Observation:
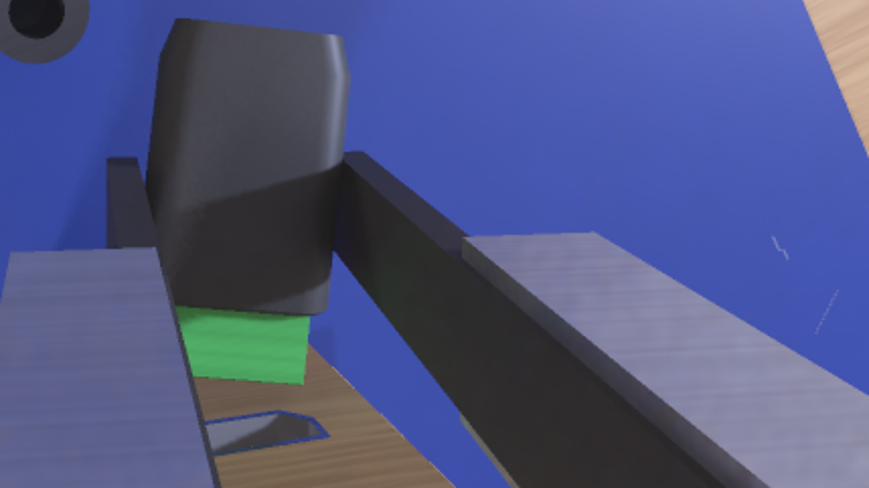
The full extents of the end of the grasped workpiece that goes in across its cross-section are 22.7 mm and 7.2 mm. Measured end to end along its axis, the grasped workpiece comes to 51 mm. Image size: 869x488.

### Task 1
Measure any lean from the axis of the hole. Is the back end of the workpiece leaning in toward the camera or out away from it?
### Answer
away
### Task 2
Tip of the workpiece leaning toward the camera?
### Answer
Yes
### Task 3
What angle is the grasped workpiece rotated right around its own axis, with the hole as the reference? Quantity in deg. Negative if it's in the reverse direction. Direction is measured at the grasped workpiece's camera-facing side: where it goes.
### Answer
-11
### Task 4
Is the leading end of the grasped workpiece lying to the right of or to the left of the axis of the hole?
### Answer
left
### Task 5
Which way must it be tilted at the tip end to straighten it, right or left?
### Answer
right
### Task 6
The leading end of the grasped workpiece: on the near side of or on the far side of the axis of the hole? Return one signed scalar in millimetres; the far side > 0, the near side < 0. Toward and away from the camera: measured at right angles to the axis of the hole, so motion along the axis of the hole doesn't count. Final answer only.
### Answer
5
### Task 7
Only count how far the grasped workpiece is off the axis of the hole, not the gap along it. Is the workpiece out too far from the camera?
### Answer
Yes
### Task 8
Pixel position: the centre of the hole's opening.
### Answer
x=237, y=434
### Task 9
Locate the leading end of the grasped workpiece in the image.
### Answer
x=222, y=371
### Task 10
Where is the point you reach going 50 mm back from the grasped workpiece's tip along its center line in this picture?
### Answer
x=258, y=36
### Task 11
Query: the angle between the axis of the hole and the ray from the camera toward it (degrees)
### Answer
62°
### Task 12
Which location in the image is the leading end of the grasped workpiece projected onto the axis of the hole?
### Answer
x=237, y=386
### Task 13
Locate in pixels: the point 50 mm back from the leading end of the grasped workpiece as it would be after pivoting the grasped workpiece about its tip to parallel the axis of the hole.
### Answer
x=223, y=36
